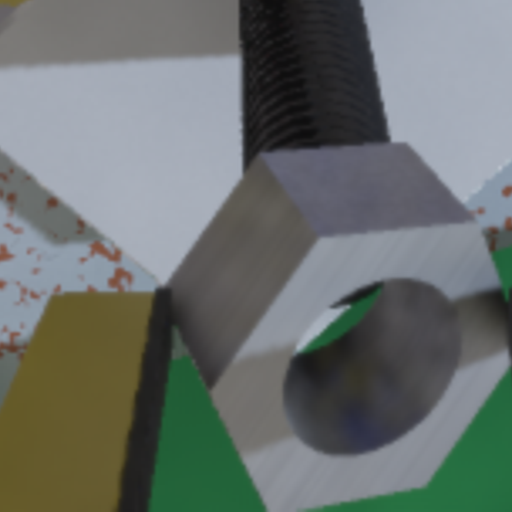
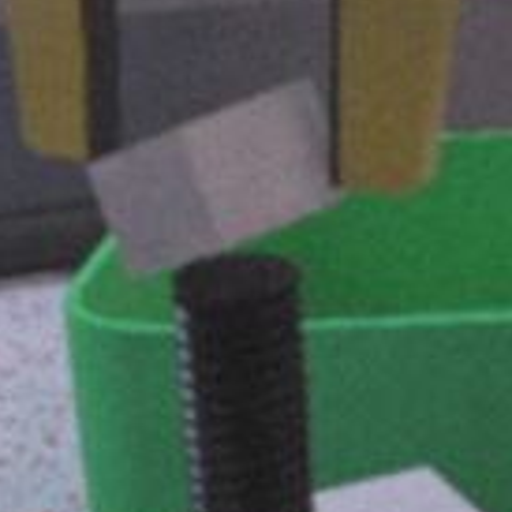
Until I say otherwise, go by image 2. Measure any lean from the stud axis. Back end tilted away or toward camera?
away
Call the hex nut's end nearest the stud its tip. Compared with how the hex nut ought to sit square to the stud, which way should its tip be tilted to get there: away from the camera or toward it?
Away from the camera
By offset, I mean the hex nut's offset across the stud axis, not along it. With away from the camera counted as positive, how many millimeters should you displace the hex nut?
0.8 mm
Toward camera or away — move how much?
0.8 mm away from the camera.
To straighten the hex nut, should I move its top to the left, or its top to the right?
Top to the right
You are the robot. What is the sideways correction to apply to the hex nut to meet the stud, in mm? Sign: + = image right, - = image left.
-1.2 mm
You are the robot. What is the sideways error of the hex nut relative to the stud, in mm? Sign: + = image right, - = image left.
+1.2 mm
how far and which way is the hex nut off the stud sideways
1.2 mm right
